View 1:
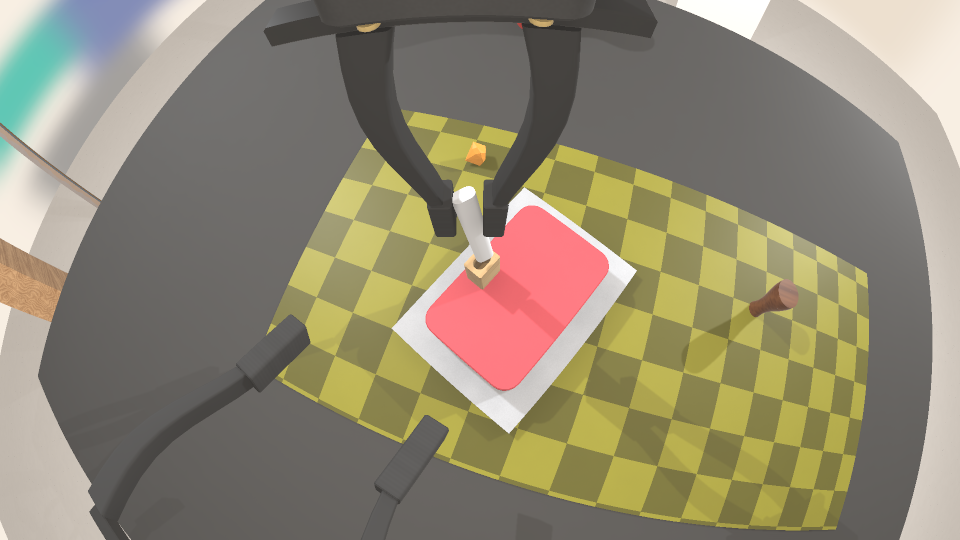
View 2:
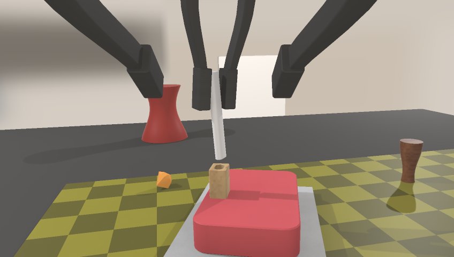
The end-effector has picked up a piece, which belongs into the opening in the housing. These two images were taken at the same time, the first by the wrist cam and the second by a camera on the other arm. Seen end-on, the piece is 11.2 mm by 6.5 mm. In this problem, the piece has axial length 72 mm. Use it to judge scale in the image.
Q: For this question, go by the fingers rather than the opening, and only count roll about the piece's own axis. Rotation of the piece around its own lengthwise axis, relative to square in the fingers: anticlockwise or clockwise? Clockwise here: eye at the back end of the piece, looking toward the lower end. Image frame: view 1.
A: anticlockwise
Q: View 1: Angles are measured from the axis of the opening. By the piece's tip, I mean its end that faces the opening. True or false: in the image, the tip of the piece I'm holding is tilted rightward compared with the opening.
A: True
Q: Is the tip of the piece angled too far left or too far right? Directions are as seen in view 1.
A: Too far right
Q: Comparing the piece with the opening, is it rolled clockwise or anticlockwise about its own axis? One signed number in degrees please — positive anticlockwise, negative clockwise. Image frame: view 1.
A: -23
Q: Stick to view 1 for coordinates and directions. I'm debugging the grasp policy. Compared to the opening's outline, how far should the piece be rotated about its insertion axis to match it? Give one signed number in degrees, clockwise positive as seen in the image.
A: -23°
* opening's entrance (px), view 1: (481, 260)
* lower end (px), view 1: (484, 255)
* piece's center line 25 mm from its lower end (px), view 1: (478, 239)
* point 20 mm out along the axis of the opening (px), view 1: (480, 248)
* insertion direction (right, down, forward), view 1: [0.06, 0.34, 0.94]
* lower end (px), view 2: (220, 157)
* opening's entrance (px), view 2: (219, 166)
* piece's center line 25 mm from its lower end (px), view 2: (218, 129)
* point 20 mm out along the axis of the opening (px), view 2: (218, 144)
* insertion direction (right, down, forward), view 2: [0.02, 0.98, 0.21]
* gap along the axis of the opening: 8 mm
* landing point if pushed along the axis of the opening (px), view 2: (221, 166)
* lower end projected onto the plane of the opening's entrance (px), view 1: (485, 260)
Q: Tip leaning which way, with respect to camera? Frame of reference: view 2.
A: Away from the camera.
